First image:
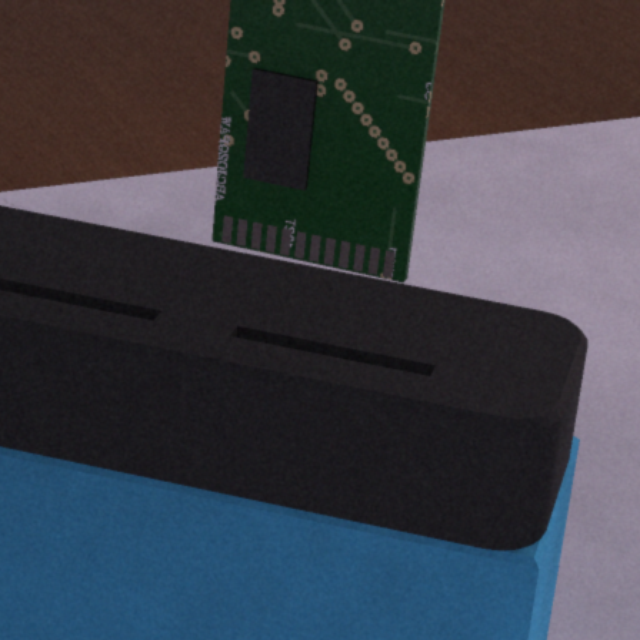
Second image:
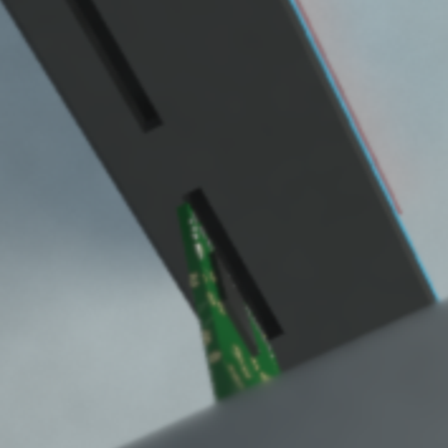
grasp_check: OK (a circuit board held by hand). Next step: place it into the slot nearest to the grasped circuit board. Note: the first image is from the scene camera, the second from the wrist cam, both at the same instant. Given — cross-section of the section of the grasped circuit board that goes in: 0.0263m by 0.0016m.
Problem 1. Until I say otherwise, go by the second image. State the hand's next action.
Swing the circuit board's back end 5° left, pivoting on its leading end. Move the circuit board 1.4 mm right and 3.8 mm away from the camera. Then push it straight in.
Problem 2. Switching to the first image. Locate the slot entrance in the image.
[332, 350]
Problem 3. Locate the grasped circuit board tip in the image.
[309, 260]
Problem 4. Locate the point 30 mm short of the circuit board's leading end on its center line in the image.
[333, 34]
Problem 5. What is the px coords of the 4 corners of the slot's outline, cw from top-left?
[237, 325], [435, 365], [430, 376], [229, 336]
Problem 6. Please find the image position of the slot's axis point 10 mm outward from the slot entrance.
[337, 284]
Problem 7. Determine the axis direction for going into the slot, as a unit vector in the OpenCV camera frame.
[-0.12, 0.85, 0.51]
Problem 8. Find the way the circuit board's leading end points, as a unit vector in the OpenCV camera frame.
[-0.15, 0.89, 0.43]
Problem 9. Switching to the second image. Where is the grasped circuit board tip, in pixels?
[226, 281]
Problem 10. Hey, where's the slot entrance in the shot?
[234, 267]
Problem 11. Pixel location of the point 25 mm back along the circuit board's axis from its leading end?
[251, 372]
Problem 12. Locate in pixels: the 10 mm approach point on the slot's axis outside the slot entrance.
[237, 297]
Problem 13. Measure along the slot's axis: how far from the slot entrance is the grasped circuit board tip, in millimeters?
12.5 mm
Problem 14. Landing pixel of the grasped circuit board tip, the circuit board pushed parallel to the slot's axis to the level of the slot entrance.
[224, 245]
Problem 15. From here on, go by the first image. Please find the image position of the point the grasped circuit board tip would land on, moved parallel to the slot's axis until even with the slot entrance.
[304, 344]
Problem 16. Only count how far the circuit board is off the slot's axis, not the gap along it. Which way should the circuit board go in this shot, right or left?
It should go right.
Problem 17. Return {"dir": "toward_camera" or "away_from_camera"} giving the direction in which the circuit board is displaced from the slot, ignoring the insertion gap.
{"dir": "away_from_camera"}
